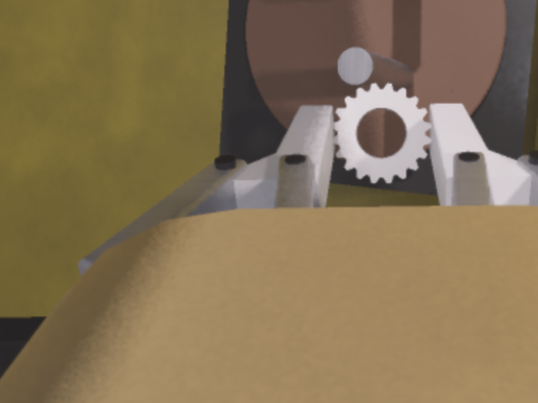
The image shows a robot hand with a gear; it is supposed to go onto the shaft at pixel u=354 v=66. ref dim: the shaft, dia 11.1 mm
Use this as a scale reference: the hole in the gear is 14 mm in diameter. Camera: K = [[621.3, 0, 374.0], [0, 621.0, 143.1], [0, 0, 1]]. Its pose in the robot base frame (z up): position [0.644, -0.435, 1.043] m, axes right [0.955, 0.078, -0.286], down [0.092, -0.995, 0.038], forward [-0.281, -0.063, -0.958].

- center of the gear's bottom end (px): (381, 133)
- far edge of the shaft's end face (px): (337, 64)
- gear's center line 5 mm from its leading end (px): (381, 133)
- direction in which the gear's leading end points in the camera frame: [0.01, -0.01, 1.00]
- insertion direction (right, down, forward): [0.29, -0.04, 0.96]
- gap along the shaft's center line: 5.6 mm
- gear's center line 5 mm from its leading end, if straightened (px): (376, 133)
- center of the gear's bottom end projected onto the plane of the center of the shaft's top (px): (386, 133)
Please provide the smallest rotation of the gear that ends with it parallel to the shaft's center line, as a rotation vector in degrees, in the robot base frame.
[3, -16, 0]
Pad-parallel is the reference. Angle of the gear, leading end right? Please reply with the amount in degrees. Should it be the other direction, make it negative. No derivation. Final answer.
0
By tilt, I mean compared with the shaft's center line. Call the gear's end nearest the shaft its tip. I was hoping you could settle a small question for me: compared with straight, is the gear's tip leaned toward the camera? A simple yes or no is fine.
No
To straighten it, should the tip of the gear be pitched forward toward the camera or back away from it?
The tip should be pitched forward toward the camera.
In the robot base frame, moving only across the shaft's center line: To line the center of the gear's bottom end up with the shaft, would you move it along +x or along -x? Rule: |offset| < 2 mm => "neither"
-x
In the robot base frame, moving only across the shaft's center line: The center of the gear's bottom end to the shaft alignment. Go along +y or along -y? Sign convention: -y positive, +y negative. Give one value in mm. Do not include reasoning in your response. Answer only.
-19.0
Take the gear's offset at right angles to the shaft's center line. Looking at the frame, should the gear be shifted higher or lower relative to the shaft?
Higher
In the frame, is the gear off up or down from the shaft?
down
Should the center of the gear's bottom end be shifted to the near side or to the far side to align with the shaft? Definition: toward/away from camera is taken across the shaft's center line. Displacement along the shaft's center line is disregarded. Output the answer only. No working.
far side
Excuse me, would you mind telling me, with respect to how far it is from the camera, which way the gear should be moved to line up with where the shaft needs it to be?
Farther from the camera
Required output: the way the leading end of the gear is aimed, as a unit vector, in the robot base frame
[-0.27, -0.05, -0.96]
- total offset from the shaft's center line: 22.2 mm
